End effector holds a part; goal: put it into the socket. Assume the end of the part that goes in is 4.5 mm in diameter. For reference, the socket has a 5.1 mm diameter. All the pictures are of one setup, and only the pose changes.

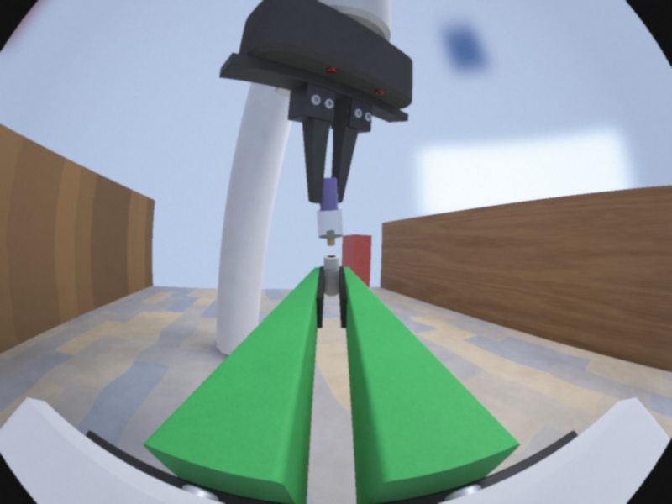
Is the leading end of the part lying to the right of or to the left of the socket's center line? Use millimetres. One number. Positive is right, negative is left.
-0.1
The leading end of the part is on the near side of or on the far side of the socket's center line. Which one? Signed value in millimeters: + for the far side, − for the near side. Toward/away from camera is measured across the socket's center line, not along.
-0.1
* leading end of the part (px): x=331, y=245
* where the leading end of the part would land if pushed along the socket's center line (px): x=331, y=256
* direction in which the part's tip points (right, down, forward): [0.06, 0.97, 0.24]
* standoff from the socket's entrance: 6.5 mm

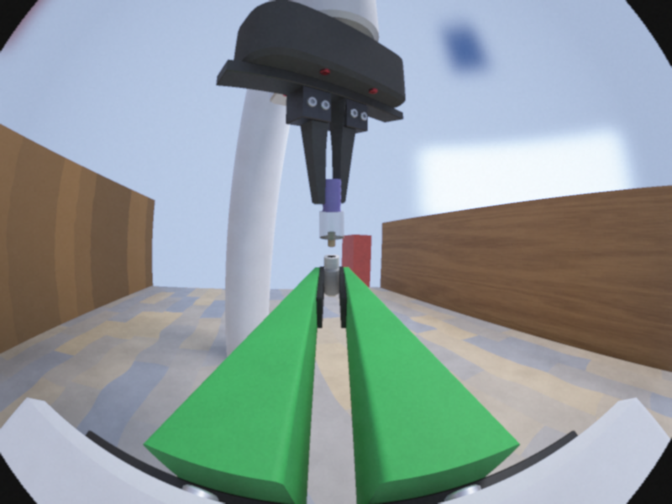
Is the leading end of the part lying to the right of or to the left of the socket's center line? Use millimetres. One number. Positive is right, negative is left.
0.0
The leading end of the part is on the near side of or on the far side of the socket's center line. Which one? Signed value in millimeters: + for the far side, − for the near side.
0.0
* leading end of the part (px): x=331, y=246
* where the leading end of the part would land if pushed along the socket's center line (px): x=331, y=256
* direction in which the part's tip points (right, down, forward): [0.00, 0.97, 0.26]
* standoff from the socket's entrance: 5.8 mm

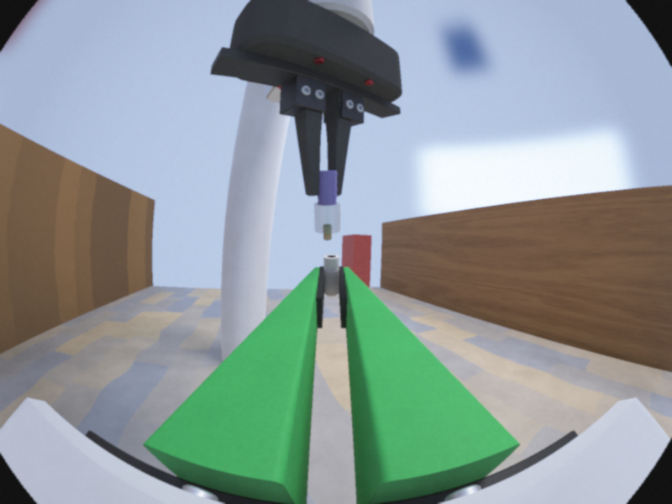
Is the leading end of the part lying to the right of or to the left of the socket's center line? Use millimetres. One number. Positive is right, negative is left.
-2.3
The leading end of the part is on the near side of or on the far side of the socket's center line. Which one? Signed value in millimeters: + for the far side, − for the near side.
-2.2
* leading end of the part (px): x=327, y=239
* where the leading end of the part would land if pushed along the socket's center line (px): x=327, y=257
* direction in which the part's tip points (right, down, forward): [0.00, 0.94, 0.35]
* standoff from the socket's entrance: 10.2 mm

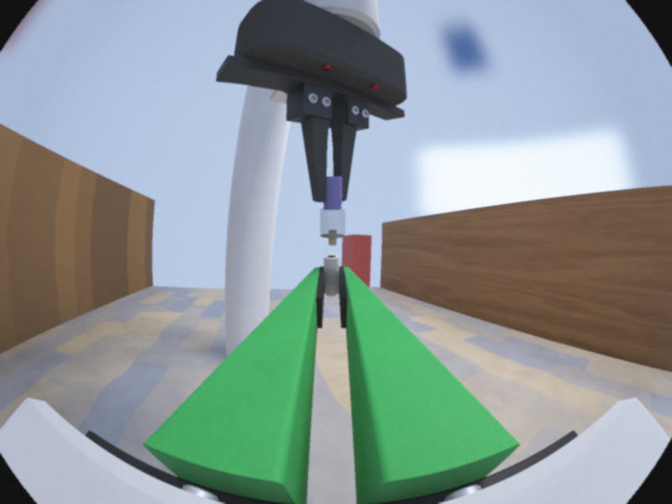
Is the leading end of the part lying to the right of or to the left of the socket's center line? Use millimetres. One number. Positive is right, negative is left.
0.5
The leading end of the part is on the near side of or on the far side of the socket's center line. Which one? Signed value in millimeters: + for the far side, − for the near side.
-1.6
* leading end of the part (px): x=332, y=244
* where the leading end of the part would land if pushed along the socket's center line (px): x=332, y=257
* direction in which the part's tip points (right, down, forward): [0.00, 0.97, 0.26]
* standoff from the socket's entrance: 7.1 mm

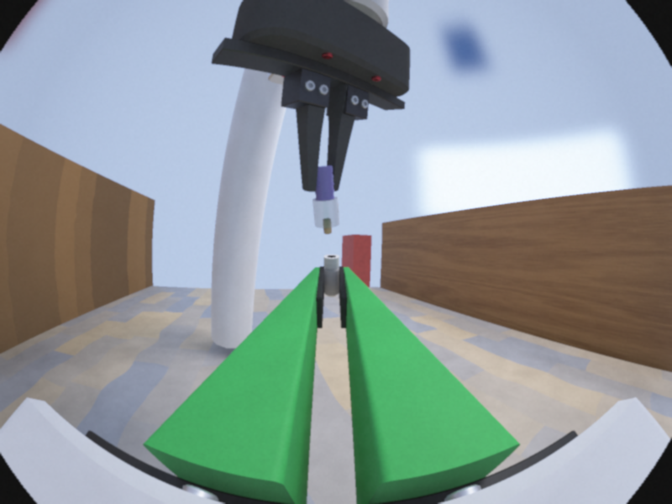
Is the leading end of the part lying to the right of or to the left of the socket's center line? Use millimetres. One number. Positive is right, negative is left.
-2.0
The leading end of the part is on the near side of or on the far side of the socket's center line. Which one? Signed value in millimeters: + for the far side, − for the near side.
1.8
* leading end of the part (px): x=327, y=233
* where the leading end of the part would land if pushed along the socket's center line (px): x=328, y=255
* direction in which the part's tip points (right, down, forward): [0.07, 0.91, 0.40]
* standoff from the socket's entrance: 13.0 mm
